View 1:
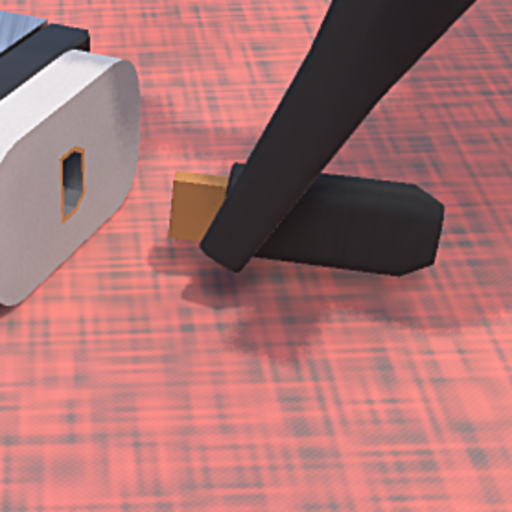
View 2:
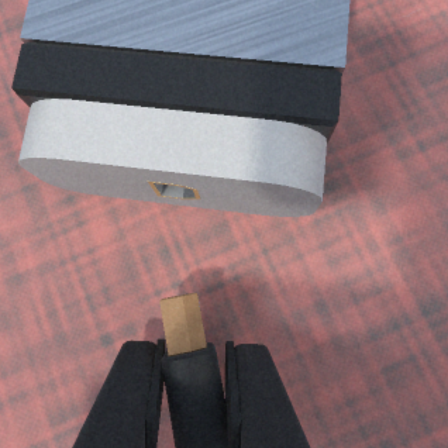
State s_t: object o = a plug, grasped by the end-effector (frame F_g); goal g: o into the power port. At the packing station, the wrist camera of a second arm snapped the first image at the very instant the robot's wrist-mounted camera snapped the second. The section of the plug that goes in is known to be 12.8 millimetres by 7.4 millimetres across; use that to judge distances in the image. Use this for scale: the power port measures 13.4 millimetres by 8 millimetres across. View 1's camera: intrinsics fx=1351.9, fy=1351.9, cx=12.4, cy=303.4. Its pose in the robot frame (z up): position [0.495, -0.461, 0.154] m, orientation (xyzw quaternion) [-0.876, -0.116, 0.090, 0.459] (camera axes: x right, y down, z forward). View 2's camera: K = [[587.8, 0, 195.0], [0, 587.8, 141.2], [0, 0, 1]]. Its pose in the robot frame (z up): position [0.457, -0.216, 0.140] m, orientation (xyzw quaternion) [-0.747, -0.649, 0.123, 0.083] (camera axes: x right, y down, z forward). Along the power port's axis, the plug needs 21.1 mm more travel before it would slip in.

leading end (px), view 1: (173, 201)
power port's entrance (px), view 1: (72, 181)
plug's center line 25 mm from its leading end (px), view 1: (299, 217)
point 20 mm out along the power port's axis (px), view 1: (160, 203)
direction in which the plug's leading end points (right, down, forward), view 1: [-0.97, -0.14, 0.19]
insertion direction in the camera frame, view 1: [-0.85, -0.26, 0.46]
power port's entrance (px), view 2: (175, 191)
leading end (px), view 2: (179, 295)
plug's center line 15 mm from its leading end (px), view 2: (192, 372)
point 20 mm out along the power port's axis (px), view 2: (162, 287)
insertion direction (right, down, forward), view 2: [0.13, -0.95, 0.27]
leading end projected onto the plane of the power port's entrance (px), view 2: (193, 194)
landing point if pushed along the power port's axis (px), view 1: (81, 178)

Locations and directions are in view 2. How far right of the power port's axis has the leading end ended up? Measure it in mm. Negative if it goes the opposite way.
+3.7

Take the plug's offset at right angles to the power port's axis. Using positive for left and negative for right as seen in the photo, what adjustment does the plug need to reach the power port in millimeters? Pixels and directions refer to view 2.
+3.7 mm

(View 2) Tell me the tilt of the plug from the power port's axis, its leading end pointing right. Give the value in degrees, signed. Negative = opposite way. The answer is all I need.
-18

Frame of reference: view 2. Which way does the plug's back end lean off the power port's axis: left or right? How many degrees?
18° right

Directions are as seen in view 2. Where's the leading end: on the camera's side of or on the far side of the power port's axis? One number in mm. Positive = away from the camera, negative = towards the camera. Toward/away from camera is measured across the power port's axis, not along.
+0.6
